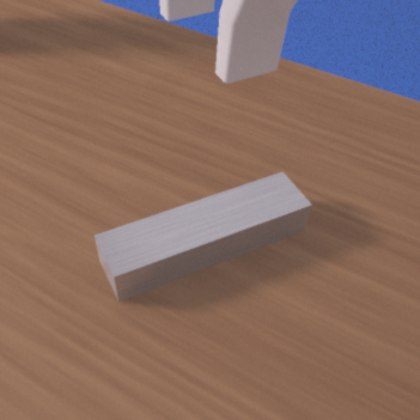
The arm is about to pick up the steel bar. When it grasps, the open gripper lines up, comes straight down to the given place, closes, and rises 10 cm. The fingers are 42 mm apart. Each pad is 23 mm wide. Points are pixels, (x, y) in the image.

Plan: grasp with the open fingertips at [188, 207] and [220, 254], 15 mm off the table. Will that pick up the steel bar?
Yes
